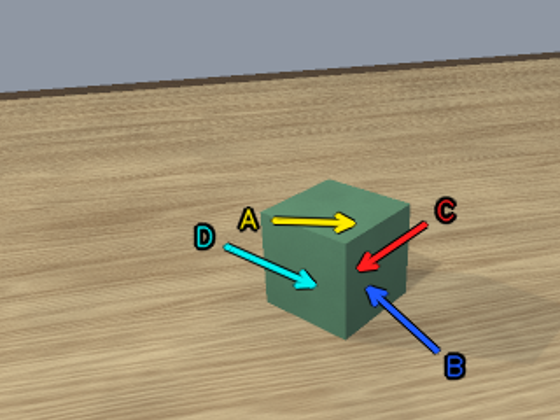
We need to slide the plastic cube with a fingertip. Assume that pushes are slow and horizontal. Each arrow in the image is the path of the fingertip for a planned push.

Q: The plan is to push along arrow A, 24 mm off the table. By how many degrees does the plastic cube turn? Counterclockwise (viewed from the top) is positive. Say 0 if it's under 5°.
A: -38
